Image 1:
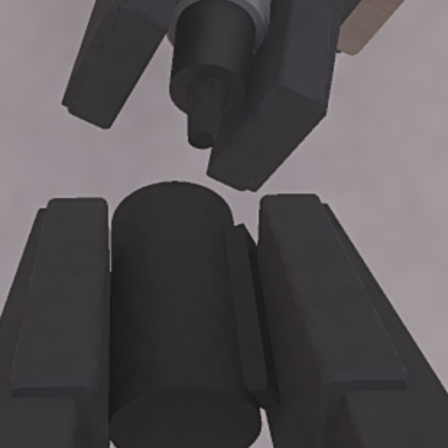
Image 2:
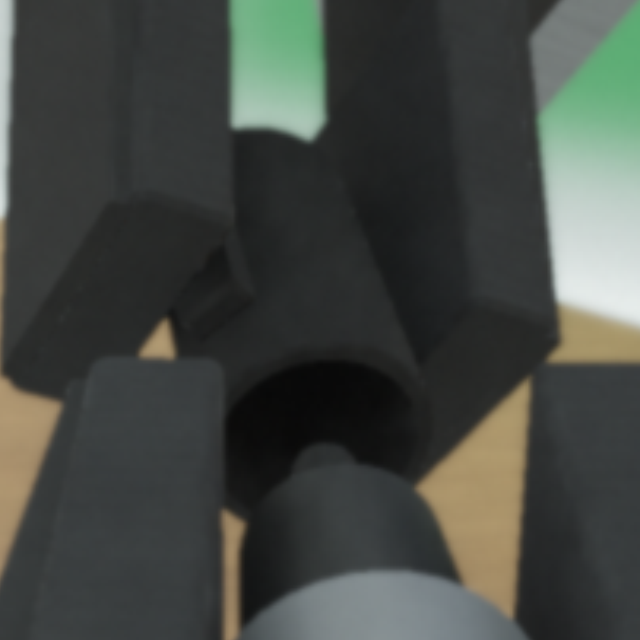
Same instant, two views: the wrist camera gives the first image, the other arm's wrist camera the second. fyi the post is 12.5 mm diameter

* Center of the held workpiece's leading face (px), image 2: x=317, y=444
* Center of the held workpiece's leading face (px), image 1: x=172, y=223
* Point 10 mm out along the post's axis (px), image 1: x=193, y=197
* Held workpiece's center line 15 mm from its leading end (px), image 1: x=177, y=316
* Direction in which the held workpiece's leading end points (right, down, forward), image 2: [0.18, 0.54, -0.82]
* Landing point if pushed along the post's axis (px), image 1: x=182, y=156
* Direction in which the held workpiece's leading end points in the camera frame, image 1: [-0.02, -0.67, 0.75]
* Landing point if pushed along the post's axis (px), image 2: x=336, y=537
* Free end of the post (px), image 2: x=324, y=471
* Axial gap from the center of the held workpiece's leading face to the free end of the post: 11.8 mm

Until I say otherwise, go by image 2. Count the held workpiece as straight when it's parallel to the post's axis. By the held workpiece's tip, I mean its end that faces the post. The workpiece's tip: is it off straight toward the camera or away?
Away, by 11°.

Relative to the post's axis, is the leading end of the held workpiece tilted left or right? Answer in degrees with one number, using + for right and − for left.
4
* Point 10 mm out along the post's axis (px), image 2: x=308, y=395
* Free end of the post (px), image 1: x=201, y=140

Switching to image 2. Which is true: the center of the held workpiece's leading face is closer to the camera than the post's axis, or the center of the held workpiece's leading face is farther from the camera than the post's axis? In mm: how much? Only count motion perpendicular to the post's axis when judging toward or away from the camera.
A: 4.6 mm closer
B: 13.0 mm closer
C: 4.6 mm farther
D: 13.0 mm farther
C
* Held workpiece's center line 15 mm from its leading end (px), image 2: x=278, y=317

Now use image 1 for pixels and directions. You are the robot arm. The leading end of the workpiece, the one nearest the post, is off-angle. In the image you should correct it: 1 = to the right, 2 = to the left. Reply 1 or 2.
1

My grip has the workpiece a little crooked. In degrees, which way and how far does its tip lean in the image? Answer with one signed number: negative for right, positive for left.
9°
